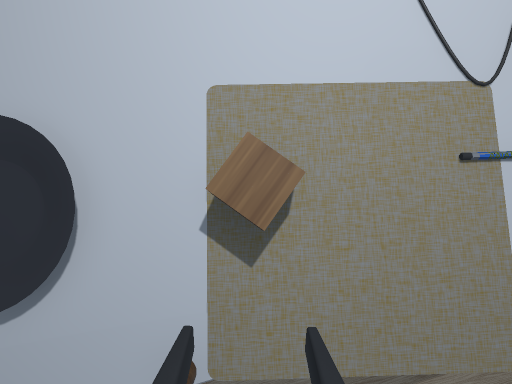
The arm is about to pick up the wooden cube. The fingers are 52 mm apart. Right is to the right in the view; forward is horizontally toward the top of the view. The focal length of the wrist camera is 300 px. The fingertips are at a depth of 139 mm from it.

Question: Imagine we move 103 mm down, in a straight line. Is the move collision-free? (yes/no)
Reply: yes
